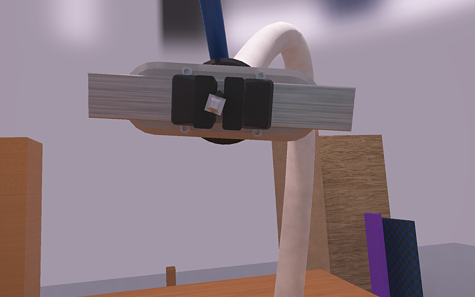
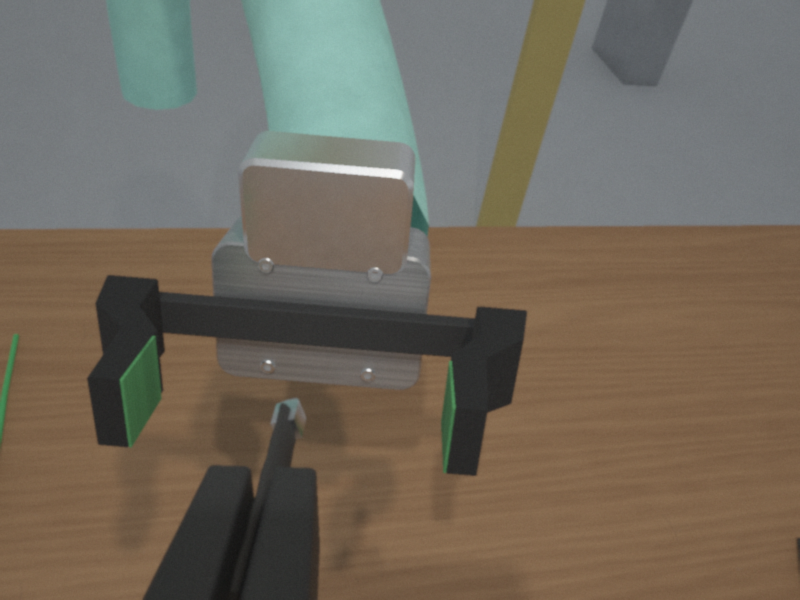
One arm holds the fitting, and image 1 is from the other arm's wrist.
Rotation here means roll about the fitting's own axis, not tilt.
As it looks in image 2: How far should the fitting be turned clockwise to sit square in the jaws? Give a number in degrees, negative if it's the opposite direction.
+16
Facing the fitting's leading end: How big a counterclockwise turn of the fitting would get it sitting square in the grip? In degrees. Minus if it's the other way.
+16
